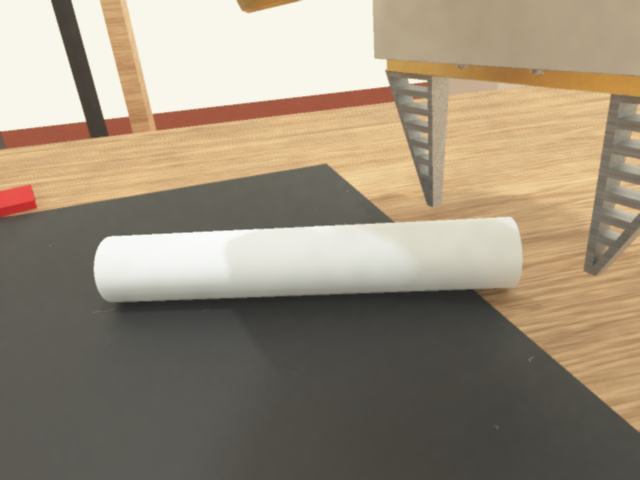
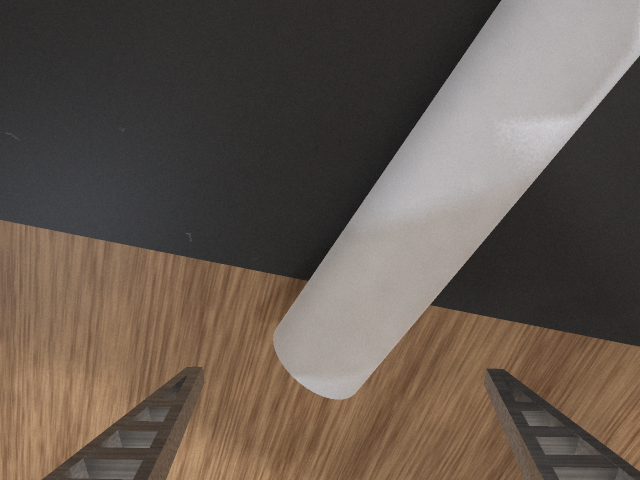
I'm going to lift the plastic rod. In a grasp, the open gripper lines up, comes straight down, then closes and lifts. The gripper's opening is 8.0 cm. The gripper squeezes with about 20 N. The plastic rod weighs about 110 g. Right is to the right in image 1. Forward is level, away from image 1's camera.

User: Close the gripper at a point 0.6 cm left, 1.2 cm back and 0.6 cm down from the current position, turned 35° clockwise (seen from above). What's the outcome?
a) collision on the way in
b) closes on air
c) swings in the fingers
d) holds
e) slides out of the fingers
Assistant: d
